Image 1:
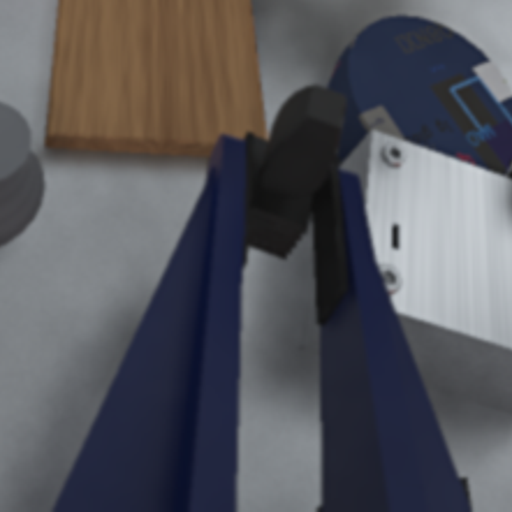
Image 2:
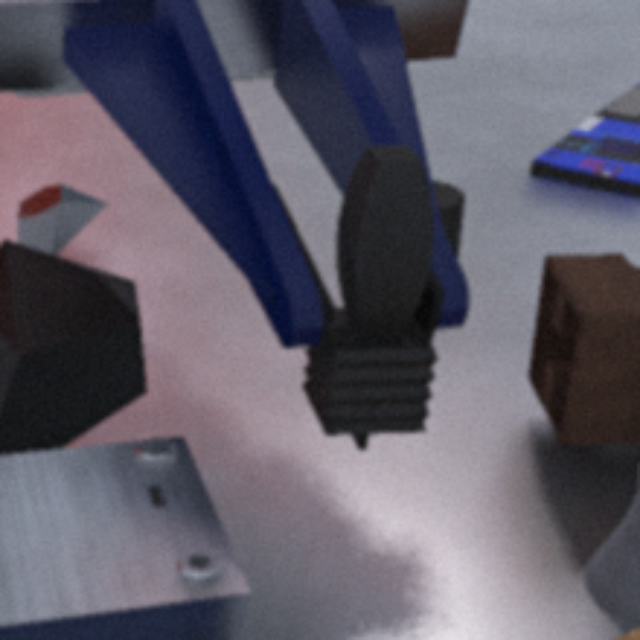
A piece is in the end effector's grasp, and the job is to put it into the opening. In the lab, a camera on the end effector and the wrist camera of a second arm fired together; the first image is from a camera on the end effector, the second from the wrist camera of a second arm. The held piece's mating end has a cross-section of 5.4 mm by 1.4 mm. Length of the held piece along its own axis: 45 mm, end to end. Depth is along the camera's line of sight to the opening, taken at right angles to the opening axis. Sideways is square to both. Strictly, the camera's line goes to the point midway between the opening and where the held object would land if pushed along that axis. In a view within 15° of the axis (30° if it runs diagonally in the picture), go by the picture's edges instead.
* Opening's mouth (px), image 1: (395, 236)
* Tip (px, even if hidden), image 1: (250, 222)
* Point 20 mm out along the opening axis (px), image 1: (441, 196)
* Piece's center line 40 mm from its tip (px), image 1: (317, 120)
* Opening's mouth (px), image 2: (156, 496)
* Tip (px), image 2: (358, 441)
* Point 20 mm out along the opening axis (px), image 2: (154, 371)
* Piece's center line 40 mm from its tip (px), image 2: (390, 186)
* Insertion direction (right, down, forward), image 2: [0.00, 0.85, 0.52]
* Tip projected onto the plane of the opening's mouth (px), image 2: (358, 444)
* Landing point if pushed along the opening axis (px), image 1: (250, 223)

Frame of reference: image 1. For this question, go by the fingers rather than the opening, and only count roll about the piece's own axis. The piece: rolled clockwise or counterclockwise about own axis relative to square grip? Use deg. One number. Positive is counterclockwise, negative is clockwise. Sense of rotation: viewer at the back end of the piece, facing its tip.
-6

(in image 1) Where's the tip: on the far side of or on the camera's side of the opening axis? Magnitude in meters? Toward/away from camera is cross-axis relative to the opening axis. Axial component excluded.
Camera's side, 0.024 m

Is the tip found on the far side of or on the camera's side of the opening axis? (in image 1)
Camera's side

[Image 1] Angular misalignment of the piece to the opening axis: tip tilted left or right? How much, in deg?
Right, 2 deg

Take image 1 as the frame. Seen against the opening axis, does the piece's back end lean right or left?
Left

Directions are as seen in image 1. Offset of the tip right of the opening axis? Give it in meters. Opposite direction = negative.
-0.023

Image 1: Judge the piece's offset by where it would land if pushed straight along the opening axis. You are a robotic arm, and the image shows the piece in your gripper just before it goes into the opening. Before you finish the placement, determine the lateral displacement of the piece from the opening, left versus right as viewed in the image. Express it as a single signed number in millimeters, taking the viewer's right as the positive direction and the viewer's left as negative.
-23 mm

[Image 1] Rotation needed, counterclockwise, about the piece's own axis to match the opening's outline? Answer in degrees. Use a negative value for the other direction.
3

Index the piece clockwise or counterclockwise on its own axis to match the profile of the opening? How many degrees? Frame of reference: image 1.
Counterclockwise, 3 deg

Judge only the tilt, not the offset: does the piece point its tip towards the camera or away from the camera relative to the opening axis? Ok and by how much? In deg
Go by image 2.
Towards, 1 deg
